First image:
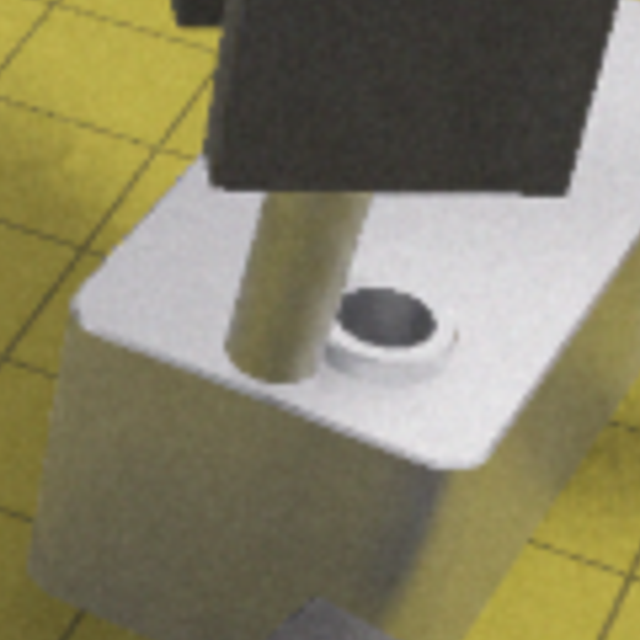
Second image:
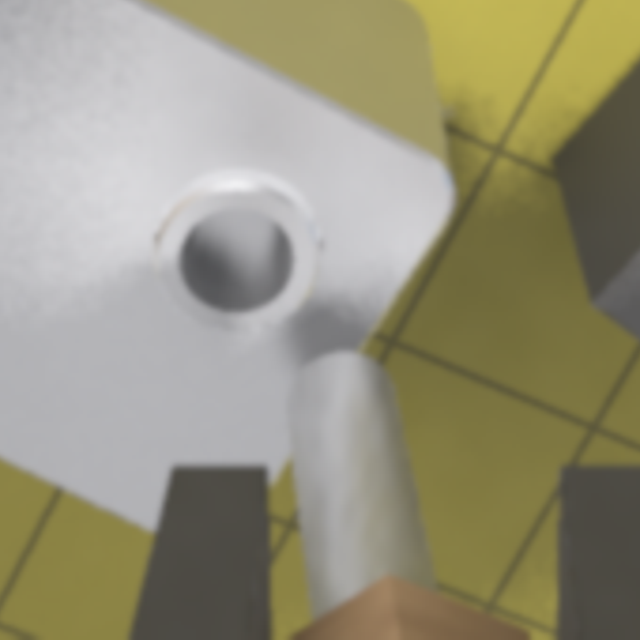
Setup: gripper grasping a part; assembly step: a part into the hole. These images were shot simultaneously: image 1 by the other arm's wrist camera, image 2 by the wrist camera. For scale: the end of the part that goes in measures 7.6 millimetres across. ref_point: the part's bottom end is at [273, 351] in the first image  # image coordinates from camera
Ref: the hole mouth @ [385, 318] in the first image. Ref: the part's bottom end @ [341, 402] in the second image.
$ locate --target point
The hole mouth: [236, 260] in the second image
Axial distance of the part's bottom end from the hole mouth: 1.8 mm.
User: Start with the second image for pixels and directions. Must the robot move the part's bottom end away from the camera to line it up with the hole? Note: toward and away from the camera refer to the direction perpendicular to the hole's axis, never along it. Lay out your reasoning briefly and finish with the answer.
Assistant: The second image: tip at [341, 402], hole at [236, 260]
The first image: tip at [273, 351], hole at [385, 318]
Let g be the gap along the axis, d the offset away from the second image's camera, and s the offset to the right in the second image
s ≈ 7.2 mm
In the second image it looks 9.2 mm out along the axis: 0.47 g + 0.88 d - 0.04 s = 9.2
In the first image it looks -4.3 mm out along the axis: 0.8 g - 0.16 d - 0.57 s = -4.3
Solving: g = 1.7 mm, d = 9.9 mm
Answer: No

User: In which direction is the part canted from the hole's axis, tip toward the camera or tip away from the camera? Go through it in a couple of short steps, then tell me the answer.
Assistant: Tip at [341, 402]
20 mm back along its center line: [370, 576]
If it were straight, that would be at [348, 585]
The difference has a component of 7.6 px toward the camera
At about 14.55 px/mm, that's 7.6 / 14.55 = 0.5 mm
Its tail end leans asin(0.5 / 20) = 1° that way, so its tip points away from the camera
Answer: Away

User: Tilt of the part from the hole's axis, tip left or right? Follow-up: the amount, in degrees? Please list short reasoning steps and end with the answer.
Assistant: Tip at [341, 402]
20 mm back along its center line: [370, 576]
If it were straight, that would be at [348, 585]
The difference has a component of 22.1 px right
At about 16.69 px/mm, that's 22.1 / 16.69 = 1.3 mm
Its tail end leans asin(1.3 / 20) = 4° that way, so its tip points left
Answer: Left, 4°
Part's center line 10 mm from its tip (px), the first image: [301, 253]
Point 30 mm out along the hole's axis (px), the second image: [223, 525]
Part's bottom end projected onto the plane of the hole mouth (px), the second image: [340, 387]
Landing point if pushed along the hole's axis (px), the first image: [269, 369]
